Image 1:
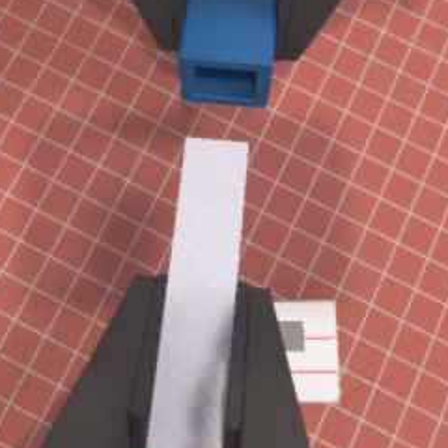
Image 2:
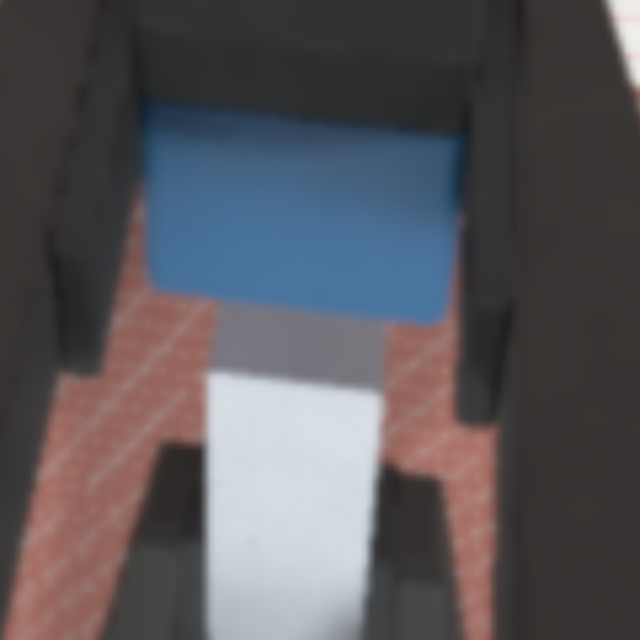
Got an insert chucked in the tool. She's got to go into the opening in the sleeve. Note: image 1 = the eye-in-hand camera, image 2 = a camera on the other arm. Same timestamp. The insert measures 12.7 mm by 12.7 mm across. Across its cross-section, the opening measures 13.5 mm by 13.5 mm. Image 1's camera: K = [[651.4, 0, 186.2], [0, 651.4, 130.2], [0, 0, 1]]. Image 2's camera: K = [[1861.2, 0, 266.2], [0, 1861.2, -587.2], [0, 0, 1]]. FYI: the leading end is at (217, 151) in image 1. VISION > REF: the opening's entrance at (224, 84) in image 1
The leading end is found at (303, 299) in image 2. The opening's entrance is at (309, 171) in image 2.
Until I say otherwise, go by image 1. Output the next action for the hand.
It's lined up and straight, so slide it straight in.

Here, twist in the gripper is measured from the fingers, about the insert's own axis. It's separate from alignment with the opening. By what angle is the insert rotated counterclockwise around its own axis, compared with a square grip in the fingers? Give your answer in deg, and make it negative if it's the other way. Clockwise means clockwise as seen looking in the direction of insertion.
0

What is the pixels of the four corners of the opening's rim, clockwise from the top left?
(193, 67), (256, 72), (253, 100), (195, 95)

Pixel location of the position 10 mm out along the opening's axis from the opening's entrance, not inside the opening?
(220, 125)

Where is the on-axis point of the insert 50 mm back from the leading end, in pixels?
(190, 406)

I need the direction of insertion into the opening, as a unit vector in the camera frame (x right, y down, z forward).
[0.12, -0.91, 0.40]

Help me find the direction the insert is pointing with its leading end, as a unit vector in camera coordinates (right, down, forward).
[0.12, -0.91, 0.40]

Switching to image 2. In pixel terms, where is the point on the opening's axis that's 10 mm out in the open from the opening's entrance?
(305, 252)

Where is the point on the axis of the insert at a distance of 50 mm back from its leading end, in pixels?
(289, 608)

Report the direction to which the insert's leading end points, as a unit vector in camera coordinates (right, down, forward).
[0.01, -0.82, -0.57]

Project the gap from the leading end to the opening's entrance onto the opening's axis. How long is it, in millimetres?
16.1 mm

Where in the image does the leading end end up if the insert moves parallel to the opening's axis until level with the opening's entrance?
(309, 171)

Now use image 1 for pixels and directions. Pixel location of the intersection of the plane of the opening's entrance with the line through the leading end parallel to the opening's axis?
(224, 84)
